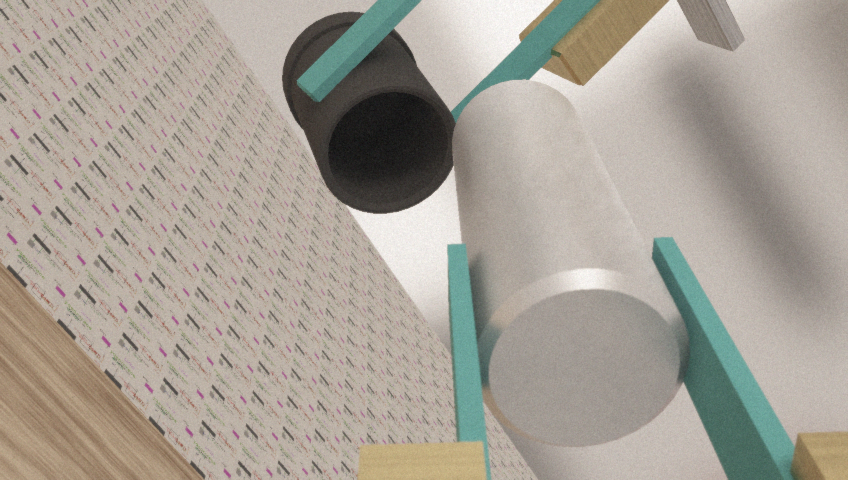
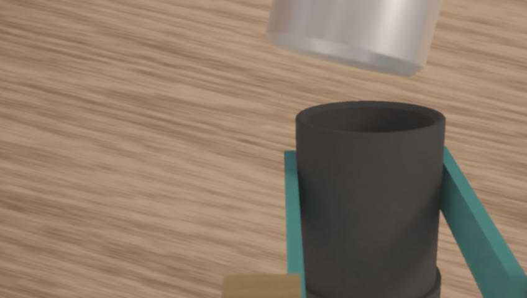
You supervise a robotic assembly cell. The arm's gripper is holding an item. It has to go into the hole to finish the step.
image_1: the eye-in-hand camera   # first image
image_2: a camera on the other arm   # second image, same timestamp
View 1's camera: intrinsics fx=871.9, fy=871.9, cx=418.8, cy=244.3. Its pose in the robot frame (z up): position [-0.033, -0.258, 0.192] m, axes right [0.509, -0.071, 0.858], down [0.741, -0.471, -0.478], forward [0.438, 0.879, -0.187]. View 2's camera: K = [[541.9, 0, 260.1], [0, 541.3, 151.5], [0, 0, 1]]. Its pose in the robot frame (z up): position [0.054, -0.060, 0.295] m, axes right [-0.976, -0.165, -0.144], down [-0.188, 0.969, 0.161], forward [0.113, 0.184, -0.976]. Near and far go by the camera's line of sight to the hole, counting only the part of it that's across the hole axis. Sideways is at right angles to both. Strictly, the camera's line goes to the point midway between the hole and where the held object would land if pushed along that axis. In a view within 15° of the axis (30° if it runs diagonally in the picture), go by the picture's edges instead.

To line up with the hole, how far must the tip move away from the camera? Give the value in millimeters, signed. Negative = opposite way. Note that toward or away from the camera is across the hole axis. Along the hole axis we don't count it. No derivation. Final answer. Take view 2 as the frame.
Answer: +28.0

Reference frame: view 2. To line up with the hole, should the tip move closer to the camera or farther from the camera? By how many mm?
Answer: 28.0 mm farther

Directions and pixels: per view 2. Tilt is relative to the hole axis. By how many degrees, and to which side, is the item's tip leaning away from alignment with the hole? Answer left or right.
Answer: 13 degrees, left

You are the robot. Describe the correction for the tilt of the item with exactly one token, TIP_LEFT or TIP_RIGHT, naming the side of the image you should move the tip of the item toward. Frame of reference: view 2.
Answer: TIP_RIGHT

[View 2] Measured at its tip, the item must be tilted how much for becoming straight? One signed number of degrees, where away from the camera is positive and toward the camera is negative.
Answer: +11°

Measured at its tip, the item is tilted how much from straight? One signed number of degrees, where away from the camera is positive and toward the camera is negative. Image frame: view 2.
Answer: -11°

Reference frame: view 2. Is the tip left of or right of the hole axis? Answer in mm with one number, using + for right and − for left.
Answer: -6.4

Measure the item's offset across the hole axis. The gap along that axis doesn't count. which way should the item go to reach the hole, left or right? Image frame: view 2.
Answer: right
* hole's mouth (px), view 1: x=390, y=152
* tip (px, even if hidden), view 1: x=516, y=140
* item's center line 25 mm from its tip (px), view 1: x=528, y=180
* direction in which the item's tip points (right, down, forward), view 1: [0.00, -0.46, 0.89]
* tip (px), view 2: x=340, y=61
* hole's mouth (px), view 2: x=368, y=115
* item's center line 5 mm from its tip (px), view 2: x=346, y=36
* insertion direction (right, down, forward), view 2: [0.03, 0.96, 0.29]
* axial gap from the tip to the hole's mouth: 17.4 mm
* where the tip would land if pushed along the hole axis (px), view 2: x=340, y=145
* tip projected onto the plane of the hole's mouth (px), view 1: x=492, y=111

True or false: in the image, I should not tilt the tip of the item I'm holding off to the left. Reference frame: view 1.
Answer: False
